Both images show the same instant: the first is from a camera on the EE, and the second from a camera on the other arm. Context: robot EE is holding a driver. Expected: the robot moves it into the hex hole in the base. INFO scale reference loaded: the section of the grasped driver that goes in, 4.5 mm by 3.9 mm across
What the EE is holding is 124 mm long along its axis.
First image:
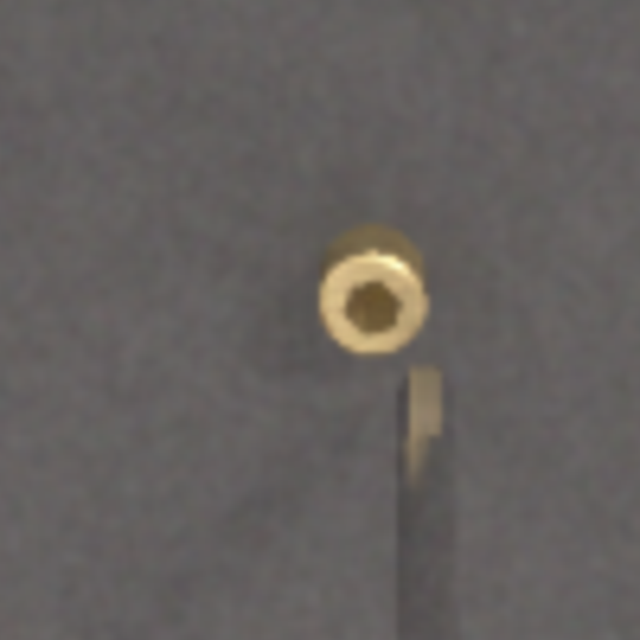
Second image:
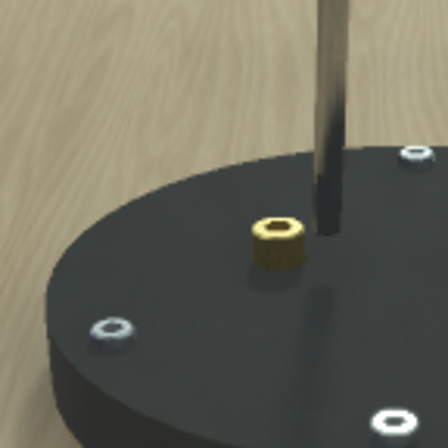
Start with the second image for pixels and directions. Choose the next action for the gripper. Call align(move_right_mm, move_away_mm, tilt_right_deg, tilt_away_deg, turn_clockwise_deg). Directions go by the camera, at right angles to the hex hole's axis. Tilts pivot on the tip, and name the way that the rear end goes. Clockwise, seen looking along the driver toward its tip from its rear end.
align(-7.2, 2.4, -2, 3, -14)

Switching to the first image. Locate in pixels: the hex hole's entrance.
(372, 308)

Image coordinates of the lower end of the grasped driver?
(425, 389)

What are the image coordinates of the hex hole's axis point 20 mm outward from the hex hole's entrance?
(370, 434)

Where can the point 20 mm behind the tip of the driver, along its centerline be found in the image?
(427, 536)

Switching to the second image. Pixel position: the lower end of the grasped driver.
(326, 230)

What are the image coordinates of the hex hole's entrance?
(278, 226)

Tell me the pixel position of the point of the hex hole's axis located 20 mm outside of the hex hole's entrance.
(274, 100)

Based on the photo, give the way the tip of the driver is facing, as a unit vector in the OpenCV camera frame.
[-0.03, 0.88, 0.47]

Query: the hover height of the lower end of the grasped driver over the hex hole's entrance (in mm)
0.3

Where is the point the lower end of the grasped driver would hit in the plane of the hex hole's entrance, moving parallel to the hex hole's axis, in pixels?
(326, 232)

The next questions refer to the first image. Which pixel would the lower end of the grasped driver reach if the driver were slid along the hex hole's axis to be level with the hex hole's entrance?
(425, 388)
